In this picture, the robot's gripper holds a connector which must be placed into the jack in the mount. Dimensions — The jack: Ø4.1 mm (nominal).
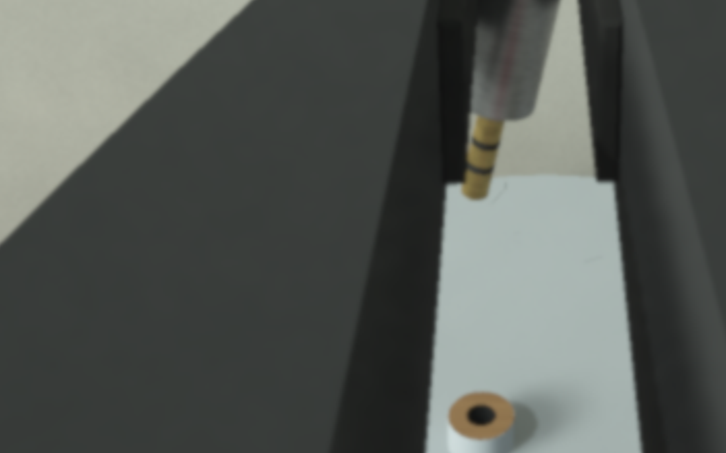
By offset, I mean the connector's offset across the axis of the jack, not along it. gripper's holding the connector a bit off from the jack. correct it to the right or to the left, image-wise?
to the right

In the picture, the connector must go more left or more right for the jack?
More right

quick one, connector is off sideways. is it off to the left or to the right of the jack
to the left

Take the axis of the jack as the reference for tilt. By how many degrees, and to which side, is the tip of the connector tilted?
10° to the left

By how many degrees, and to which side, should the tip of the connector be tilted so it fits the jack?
10° to the right

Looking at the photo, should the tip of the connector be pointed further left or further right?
It should be pointed further right.

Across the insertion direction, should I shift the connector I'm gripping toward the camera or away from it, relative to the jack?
I should shift it toward the camera.

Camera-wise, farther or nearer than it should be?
Farther

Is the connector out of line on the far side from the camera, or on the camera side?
On the far side from the camera, 1 mm.
